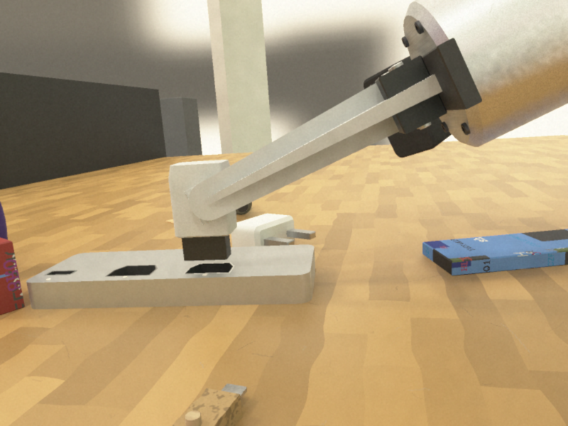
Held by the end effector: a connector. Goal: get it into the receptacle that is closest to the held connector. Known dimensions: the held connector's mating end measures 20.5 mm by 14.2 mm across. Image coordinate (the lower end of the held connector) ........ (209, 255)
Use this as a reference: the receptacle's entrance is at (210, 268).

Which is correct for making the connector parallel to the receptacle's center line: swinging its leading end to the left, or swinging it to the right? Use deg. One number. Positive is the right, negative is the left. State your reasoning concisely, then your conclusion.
Leading end at (209, 255)
30 mm back along its center line: (203, 194)
If it were straight, that would be at (203, 194)
The difference has a component of 0.0 px to the left
At about 2.19 px/mm, that's 0.0 / 2.19 = 0.0 mm
Its back end leans asin(0.0 / 30) = 0° that way
=> 0
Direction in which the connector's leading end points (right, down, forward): [0.07, 0.98, 0.20]
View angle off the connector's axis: 74 degrees
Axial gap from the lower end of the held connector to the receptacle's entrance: 6.1 mm
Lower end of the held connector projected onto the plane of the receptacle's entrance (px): (210, 268)
